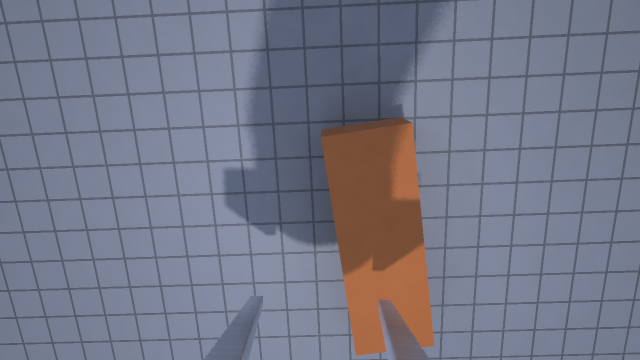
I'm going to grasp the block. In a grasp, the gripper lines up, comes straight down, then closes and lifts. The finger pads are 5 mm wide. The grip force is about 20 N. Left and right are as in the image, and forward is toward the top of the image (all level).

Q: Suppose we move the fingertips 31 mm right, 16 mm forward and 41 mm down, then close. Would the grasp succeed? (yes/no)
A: yes

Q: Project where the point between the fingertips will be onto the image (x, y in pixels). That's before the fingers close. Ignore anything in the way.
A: [378, 233]
